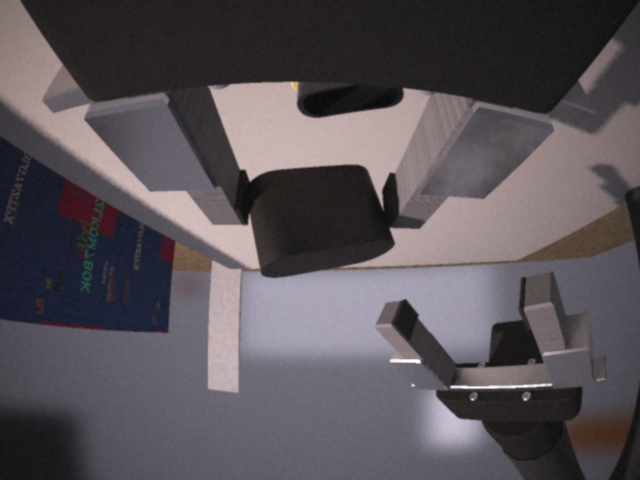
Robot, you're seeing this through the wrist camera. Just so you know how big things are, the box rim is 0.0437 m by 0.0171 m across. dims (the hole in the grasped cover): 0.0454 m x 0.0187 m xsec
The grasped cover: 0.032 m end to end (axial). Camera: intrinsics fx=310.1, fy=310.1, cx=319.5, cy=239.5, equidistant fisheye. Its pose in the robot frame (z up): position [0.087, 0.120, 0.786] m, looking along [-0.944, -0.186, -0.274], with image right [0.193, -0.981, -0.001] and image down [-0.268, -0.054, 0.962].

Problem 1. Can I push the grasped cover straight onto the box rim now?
Not yet. Swing the grasped cover's rear end 15° left and 4° away from the camera, pivoting on its leading end. Twist it 31° counterclockwise, as seen from its rear end. Shift the grasped cover 16.7 mm right and 13.9 mm toward the camera. Then guide it straight on.

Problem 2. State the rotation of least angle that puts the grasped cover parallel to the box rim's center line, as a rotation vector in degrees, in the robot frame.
[-13, -7, 0]

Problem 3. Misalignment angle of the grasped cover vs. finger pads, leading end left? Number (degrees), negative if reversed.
15

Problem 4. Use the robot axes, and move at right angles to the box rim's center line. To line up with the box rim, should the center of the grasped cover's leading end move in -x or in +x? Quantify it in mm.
+x, 17.4 mm

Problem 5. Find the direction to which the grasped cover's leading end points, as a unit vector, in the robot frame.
[-0.13, 0.23, -0.96]

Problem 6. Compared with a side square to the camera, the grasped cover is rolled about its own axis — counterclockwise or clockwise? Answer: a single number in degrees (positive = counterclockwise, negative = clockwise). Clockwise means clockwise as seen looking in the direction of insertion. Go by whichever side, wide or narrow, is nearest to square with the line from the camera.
-20

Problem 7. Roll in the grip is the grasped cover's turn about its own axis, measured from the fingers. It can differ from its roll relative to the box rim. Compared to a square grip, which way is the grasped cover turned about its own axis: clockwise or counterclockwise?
clockwise

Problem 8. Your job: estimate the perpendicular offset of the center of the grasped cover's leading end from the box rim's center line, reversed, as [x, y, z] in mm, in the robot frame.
[17.4, -13.1, 0.0]

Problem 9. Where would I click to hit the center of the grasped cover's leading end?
(309, 183)

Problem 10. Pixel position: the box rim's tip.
(349, 99)

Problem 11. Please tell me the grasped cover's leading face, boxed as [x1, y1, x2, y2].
[246, 164, 368, 203]

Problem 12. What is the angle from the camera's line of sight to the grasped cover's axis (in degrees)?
59°

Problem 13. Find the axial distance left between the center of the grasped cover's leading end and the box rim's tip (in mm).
31.4 mm

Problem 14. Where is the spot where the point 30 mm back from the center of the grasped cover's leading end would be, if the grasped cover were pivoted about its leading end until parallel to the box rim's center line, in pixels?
(308, 258)

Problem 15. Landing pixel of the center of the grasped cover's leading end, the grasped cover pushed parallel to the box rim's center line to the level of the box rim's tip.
(310, 120)
